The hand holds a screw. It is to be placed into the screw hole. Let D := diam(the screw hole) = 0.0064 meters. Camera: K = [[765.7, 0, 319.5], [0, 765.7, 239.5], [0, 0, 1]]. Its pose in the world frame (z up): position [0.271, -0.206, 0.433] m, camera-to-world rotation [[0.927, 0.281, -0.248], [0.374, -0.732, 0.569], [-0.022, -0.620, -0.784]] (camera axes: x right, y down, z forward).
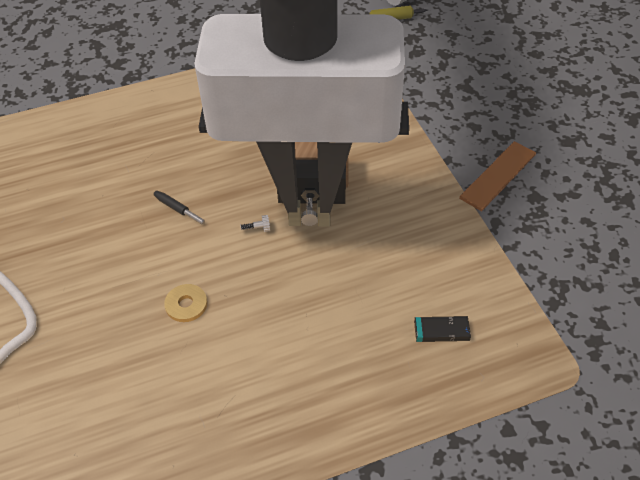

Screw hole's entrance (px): (310, 195)
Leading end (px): (309, 200)
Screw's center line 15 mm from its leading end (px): (309, 214)
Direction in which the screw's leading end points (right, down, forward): [-0.01, -0.72, 0.69]
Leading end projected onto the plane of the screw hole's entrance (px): (309, 198)
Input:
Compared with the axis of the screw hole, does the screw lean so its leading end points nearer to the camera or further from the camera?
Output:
Further
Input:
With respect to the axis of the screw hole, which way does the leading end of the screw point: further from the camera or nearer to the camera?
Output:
Further
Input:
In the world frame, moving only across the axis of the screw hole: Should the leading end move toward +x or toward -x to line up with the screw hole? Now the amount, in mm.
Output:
0.5 mm +x
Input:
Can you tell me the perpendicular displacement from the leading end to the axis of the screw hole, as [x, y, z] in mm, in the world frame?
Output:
[0.5, 0.2, 3.3]
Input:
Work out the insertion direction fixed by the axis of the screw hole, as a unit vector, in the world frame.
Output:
[-0.34, 0.94, 0.00]
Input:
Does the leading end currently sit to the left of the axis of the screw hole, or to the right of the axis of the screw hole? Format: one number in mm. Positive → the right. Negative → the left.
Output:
-0.3
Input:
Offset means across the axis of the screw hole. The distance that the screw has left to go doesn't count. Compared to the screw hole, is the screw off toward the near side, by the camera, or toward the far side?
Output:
Toward the far side, 3.3 mm.
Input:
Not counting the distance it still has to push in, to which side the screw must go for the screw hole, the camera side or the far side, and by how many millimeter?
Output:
To the camera side, 3.3 mm.
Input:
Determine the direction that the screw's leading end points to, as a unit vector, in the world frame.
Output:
[-0.38, 0.92, -0.09]
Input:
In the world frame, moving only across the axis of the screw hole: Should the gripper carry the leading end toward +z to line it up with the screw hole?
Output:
Yes
